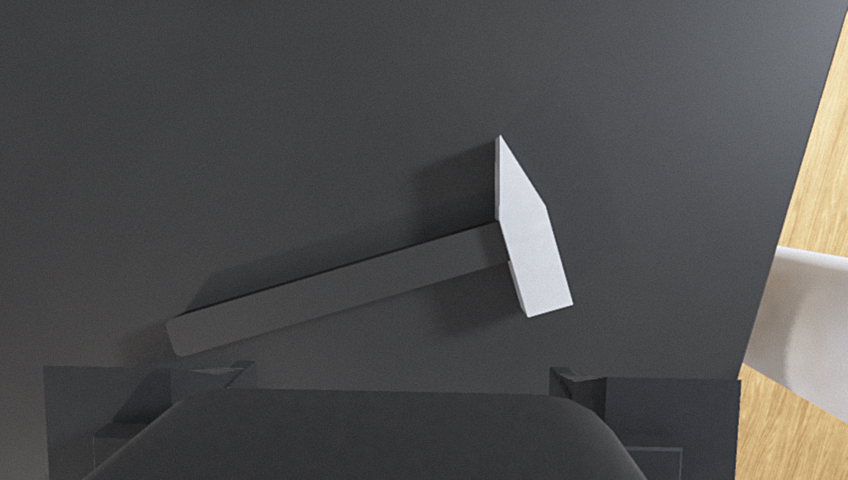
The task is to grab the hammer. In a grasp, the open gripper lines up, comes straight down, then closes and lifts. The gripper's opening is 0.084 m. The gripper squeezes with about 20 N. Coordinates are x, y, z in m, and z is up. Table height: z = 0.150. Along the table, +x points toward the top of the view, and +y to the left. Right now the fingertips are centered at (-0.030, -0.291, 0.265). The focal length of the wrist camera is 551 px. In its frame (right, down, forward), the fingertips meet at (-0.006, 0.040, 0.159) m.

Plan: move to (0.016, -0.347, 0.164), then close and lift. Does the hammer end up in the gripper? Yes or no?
Yes

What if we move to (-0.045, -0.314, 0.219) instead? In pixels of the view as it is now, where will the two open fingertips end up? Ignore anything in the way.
(360, 372) and (586, 377)
